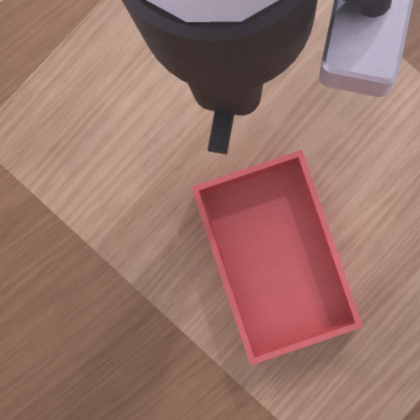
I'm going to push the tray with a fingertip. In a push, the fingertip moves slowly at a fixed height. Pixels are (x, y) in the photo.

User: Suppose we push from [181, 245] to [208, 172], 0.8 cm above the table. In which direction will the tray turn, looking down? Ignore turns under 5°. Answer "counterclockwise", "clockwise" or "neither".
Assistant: clockwise
